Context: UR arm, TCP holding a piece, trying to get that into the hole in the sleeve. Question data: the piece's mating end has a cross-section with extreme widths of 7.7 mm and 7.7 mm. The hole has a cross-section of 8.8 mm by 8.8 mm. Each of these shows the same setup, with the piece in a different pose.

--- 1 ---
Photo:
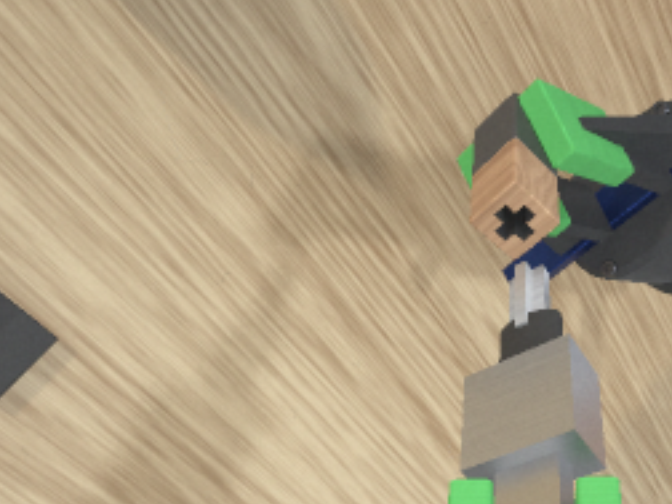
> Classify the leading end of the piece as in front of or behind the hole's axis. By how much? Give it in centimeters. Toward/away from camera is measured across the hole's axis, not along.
0.5 cm behind
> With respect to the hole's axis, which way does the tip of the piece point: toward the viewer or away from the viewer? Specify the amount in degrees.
0°
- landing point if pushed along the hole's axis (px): (528, 244)

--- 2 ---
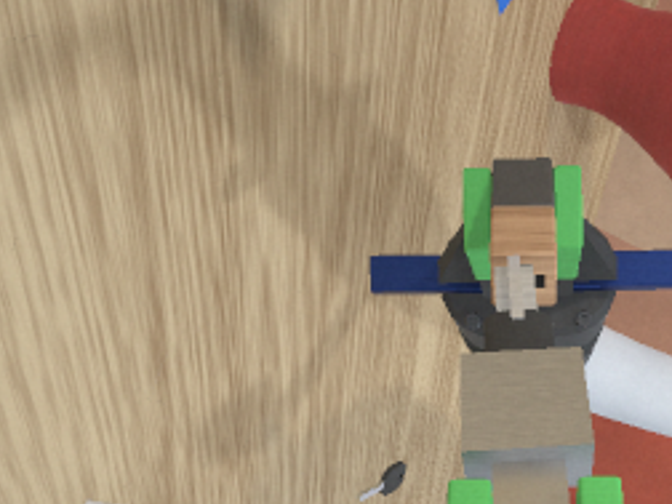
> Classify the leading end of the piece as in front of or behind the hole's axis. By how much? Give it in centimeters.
0.5 cm in front
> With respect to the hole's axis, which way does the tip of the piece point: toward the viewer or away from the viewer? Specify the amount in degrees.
2° toward
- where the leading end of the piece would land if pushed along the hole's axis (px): (513, 262)

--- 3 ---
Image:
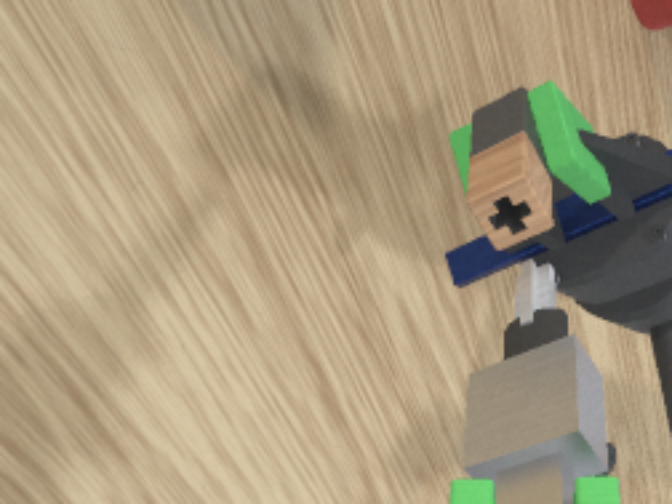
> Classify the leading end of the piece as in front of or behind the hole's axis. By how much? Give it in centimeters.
0.5 cm behind
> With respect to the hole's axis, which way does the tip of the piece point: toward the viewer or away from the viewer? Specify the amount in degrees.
0°
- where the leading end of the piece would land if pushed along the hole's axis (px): (534, 236)

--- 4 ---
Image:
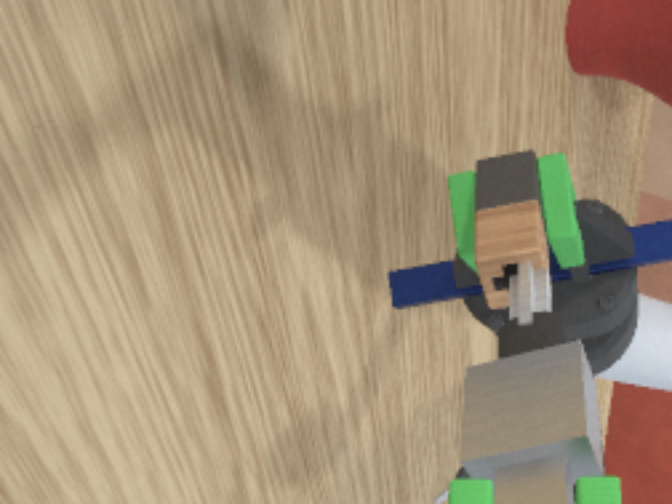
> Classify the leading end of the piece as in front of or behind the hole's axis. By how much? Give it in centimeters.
0.2 cm in front
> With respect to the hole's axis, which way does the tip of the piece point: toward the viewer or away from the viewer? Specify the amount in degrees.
1° away
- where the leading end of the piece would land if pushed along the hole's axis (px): (529, 273)

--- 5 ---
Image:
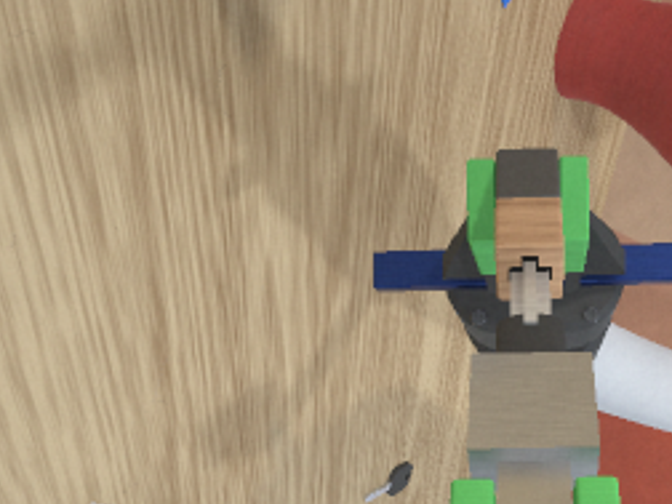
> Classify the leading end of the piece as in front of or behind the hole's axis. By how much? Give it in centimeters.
0.0 cm
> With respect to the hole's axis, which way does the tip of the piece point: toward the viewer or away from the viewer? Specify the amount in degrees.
0°
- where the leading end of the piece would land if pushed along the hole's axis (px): (530, 275)

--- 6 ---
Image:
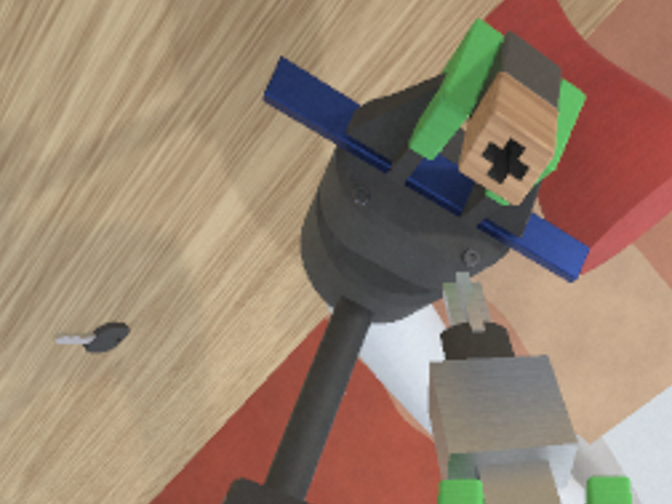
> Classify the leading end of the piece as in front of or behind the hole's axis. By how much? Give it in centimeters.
2.4 cm behind
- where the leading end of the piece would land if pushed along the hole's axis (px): (465, 263)

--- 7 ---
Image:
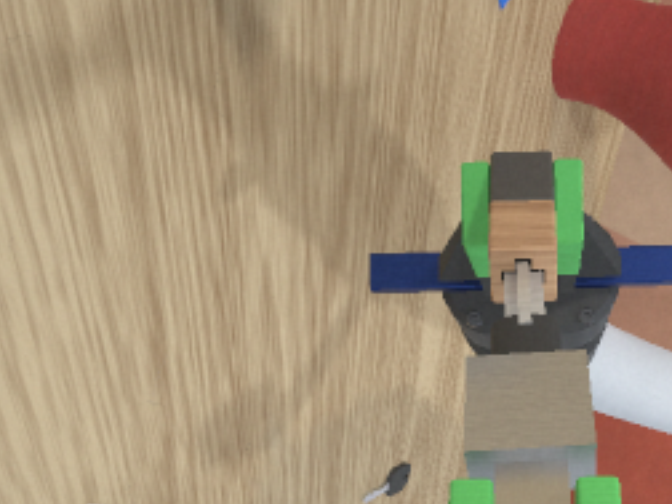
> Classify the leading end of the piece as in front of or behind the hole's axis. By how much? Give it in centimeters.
0.0 cm
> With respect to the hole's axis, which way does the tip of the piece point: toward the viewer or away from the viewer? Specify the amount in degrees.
0°
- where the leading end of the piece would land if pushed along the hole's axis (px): (523, 276)

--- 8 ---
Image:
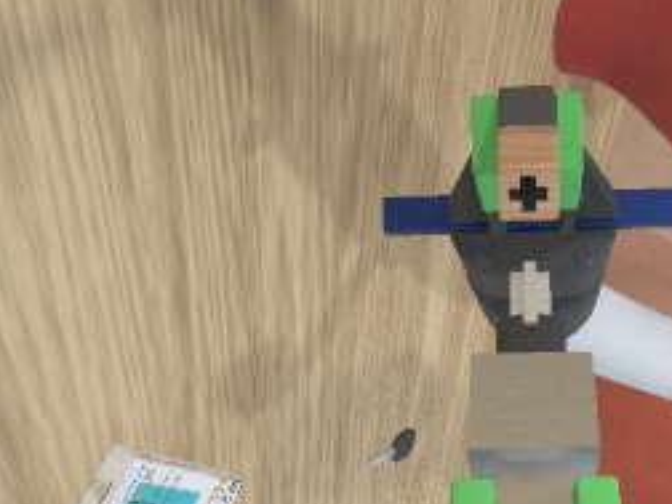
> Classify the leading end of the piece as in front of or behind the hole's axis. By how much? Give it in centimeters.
0.0 cm
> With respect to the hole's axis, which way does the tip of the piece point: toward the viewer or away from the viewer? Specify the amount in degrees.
0°
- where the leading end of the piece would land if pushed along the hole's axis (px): (528, 194)
